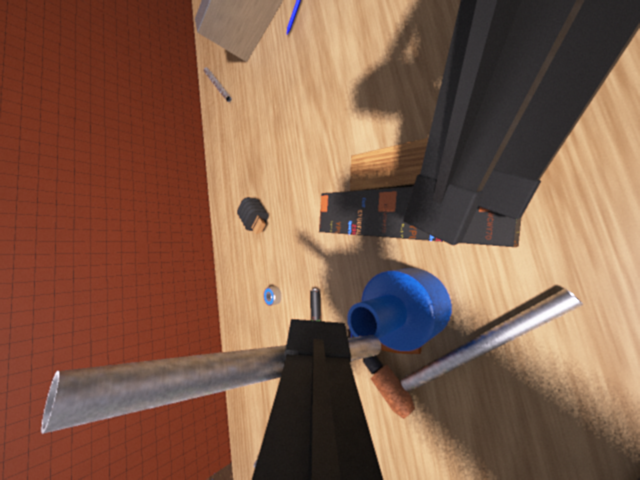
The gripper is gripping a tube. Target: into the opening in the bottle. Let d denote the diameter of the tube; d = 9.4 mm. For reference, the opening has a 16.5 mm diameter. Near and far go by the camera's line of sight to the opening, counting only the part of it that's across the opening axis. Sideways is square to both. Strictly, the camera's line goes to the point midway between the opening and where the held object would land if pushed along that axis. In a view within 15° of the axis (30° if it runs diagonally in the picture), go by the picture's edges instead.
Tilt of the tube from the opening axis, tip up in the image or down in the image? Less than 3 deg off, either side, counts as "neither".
Down
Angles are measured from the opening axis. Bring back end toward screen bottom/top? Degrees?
Toward screen bottom, 9°
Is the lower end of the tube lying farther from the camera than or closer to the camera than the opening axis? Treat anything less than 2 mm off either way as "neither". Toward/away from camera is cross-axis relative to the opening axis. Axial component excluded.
neither
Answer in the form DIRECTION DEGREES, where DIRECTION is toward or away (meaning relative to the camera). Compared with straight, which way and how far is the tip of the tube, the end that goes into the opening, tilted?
away 8
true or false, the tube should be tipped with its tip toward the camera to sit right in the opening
true
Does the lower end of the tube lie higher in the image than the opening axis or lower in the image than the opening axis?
Lower
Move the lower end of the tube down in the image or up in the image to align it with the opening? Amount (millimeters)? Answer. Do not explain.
Up, 11.6 mm
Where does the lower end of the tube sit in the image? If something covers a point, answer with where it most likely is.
(372, 345)
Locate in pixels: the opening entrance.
(363, 322)
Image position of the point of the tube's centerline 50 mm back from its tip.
(303, 357)
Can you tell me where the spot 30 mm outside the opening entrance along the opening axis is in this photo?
(324, 337)
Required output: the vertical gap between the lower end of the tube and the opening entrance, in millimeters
1.4 mm
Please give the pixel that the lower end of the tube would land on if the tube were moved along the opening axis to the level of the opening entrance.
(374, 344)
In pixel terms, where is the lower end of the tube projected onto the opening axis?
(361, 323)
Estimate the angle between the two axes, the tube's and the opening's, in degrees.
12 deg
